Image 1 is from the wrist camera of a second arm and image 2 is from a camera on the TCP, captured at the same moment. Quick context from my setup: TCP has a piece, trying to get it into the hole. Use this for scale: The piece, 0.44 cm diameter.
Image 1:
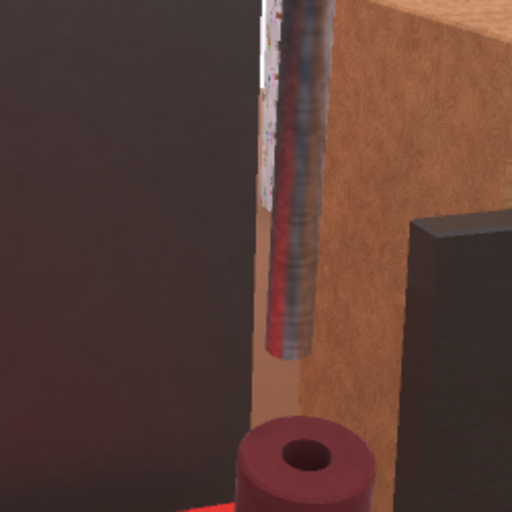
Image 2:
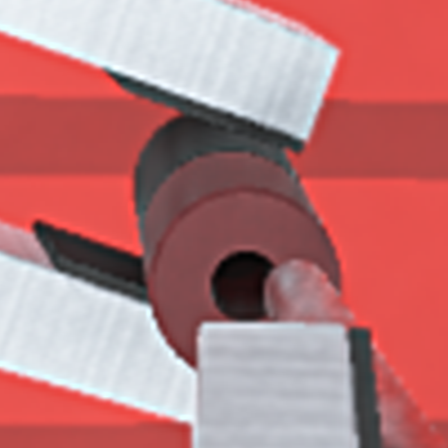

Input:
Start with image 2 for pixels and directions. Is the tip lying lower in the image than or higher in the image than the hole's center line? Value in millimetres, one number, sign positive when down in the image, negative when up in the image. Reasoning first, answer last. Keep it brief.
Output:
Tip at [297, 295], hole at [246, 286]
Gap along the axis ≈ 11.0 mm
Pushed straight in, it lands at [283, 263]
Its miss has a component of 23.2 px up in the image
Scale that way ≈ 15.0 px/mm
Offset = 23.2 / 15.0 = 1.5 mm
Answer: -1.5
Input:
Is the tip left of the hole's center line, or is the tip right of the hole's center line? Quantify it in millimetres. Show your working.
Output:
Tip at [297, 295], hole at [246, 286]
Gap along the axis ≈ 11.0 mm
Pushed straight in, it lands at [283, 263]
Its miss has a component of 37.9 px right
Scale that way ≈ 14.71 px/mm
Offset = 37.9 / 14.71 = 2.6 mm
Answer: 2.6 mm right
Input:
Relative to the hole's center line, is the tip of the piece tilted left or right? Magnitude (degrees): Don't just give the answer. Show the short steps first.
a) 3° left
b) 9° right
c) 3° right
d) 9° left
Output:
Tip at [297, 295]
30 mm back along its center line: [368, 404]
If it were straight, that would be at [342, 403]
The difference has a component of 25.5 px right
At about 18.41 px/mm, that's 25.5 / 18.41 = 1.4 mm
Its tail end leans asin(1.4 / 30) = 3° that way, so its tip points left
Answer: a
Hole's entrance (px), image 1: [306, 455]
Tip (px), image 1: [288, 347]
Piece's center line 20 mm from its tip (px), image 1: [299, 151]
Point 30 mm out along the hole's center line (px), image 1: [332, 175]
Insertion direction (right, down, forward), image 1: [-0.01, 0.88, 0.47]
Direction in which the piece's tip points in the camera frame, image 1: [0.00, 0.90, 0.43]
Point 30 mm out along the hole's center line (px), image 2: [279, 387]
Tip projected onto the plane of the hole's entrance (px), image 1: [280, 442]
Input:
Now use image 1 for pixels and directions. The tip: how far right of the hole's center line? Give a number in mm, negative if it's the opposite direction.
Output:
-2.6
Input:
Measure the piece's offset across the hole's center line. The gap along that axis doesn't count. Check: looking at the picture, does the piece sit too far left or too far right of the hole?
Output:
Too far left
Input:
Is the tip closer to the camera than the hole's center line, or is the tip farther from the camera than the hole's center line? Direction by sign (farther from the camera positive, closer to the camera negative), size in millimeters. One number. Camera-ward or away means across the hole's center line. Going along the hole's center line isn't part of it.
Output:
1.5
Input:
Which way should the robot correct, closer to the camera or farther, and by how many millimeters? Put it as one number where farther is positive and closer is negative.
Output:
-1.5 mm
